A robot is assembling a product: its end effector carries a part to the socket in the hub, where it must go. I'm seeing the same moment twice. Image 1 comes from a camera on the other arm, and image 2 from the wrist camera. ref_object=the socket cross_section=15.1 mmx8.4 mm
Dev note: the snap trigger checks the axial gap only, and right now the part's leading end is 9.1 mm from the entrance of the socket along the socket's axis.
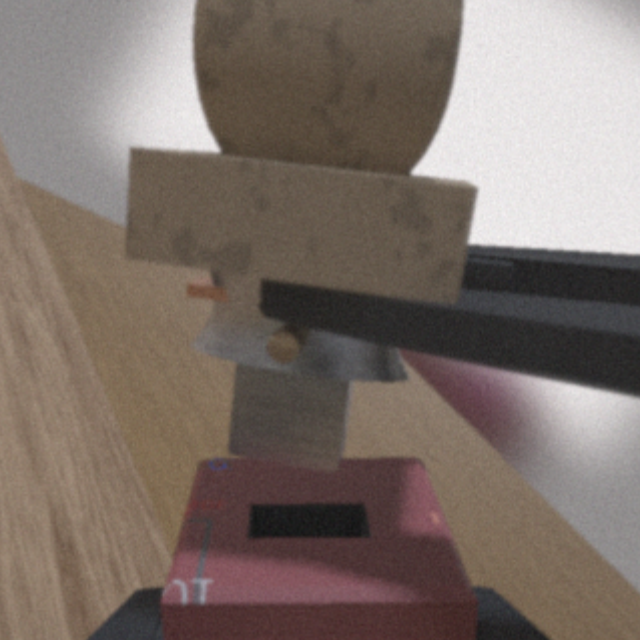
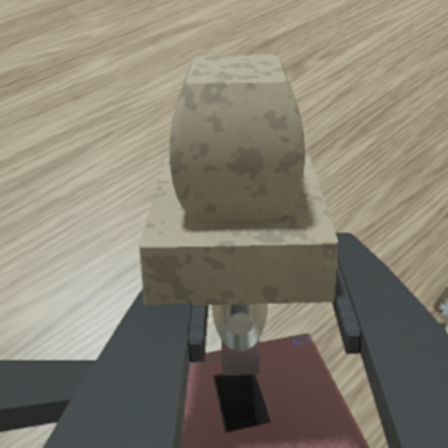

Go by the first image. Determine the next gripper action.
Swing the part's back end 7° left, pivoting on its tip. Twist it 11° counterclockwise, as seen from its back end. Shift the part 3 mm right and 1 mm closer to the camera. Then push it straight in.
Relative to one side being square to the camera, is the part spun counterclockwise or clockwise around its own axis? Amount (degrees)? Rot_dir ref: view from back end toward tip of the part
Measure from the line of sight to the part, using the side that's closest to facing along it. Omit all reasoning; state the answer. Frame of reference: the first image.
Clockwise, 9°
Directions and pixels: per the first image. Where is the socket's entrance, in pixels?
[308, 520]
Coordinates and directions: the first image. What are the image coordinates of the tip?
[287, 453]
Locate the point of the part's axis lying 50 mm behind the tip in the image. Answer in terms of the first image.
[337, 33]
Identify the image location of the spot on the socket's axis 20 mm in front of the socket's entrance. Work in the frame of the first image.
[308, 377]
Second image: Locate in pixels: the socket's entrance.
[240, 397]
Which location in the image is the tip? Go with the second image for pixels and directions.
[240, 348]
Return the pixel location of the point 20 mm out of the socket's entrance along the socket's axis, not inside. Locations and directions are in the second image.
[233, 310]
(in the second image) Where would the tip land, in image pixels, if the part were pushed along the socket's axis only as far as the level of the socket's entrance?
[243, 386]
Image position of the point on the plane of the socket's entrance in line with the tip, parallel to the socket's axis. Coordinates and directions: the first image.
[287, 515]
